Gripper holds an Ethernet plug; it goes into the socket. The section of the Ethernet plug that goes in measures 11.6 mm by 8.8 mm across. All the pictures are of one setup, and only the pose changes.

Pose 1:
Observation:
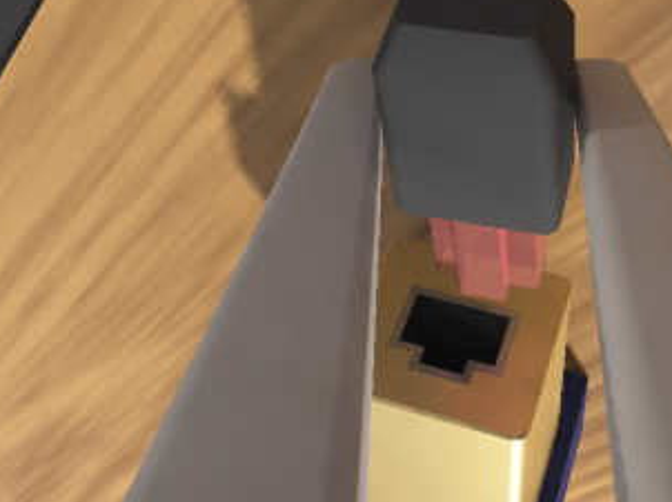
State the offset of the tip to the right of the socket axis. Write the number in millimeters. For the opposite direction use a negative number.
4

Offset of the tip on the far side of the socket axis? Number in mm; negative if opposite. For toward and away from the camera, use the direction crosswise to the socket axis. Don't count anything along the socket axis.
1

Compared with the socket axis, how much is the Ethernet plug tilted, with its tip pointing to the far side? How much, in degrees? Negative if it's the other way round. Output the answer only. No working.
4
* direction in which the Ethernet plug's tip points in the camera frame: [0.06, 0.71, 0.70]

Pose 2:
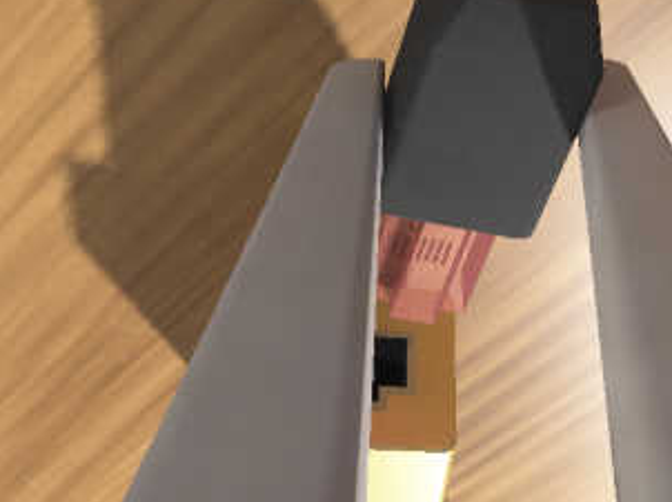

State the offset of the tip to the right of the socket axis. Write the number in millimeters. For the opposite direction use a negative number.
5

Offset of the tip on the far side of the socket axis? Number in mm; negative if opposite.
-3

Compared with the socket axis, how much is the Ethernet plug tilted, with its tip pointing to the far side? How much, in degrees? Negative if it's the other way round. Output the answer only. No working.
-4
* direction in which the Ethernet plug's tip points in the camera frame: [-0.29, 0.80, 0.52]

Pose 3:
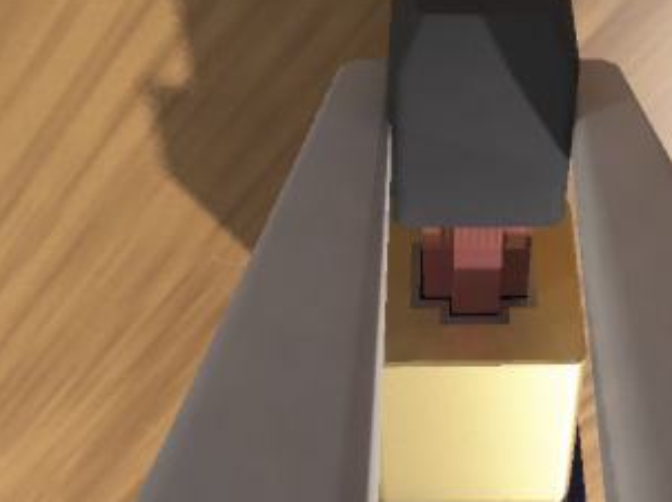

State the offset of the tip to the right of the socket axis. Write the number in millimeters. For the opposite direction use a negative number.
0

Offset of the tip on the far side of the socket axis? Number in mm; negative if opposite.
0

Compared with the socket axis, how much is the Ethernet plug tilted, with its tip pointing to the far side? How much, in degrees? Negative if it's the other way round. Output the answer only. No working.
0
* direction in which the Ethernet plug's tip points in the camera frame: [-0.02, 0.78, 0.63]

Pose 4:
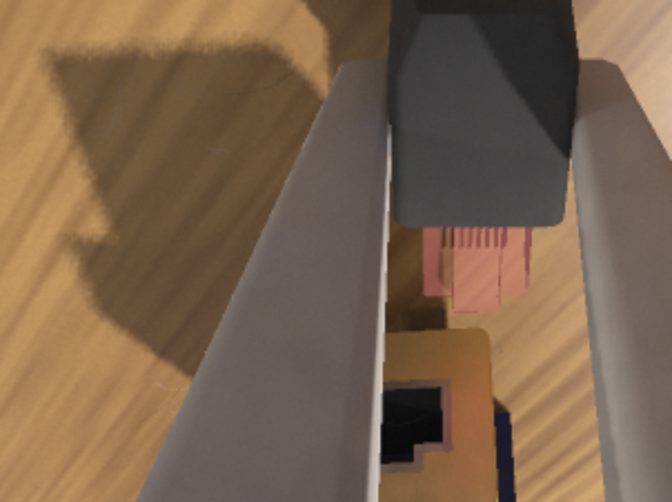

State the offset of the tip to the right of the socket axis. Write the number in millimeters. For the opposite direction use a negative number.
11

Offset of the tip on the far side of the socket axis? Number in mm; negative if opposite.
8

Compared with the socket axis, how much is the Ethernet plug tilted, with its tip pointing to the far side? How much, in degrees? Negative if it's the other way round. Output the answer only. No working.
0
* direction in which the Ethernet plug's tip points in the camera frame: [-0.02, 0.78, 0.63]

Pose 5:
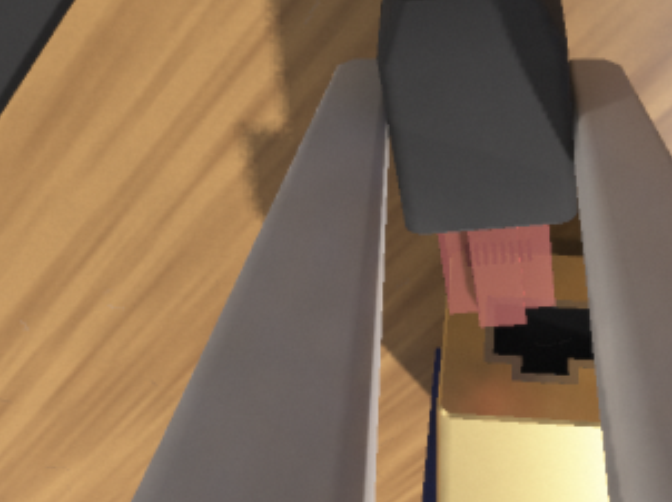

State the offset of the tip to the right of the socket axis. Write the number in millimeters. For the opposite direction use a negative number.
-5

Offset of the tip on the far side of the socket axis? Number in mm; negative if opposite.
-2

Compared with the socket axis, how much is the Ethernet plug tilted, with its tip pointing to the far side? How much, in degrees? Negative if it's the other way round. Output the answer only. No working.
-5
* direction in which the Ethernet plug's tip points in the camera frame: [0.09, 0.83, 0.55]

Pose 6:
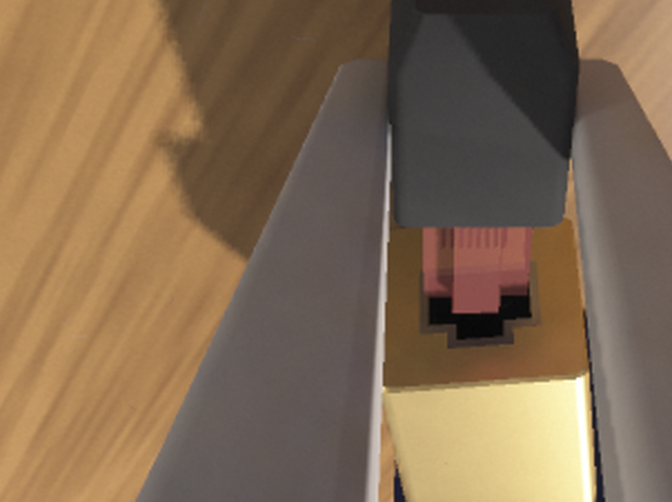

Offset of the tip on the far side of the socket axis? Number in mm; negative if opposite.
-2

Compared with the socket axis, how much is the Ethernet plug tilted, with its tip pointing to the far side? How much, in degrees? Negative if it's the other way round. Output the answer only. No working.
1
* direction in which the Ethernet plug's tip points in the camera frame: [-0.02, 0.78, 0.63]

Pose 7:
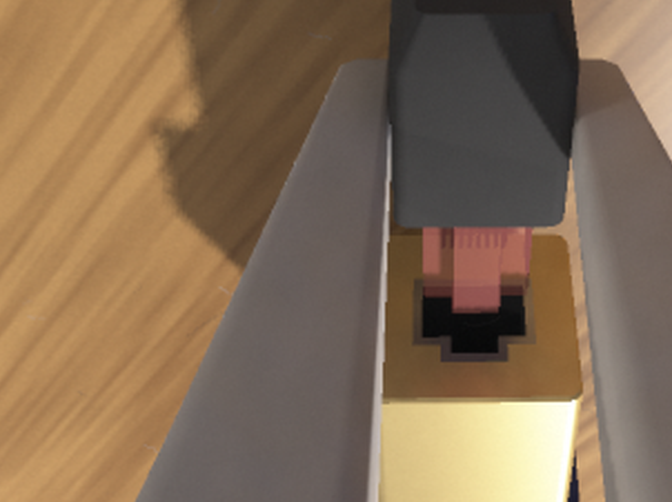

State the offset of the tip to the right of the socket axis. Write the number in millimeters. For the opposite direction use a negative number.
0

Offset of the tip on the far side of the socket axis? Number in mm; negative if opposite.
0

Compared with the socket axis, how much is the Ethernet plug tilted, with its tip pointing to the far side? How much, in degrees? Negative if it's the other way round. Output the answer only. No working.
0
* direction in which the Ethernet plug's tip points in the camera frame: [-0.02, 0.78, 0.63]

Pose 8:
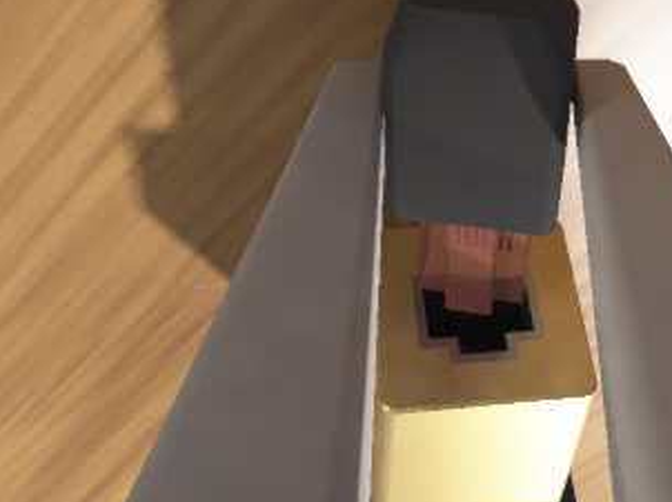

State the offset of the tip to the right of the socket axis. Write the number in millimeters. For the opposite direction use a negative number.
-1

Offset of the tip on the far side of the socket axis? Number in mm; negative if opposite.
2

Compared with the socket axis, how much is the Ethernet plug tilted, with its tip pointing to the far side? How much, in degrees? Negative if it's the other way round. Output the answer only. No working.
-4
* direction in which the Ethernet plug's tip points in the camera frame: [-0.02, 0.78, 0.63]
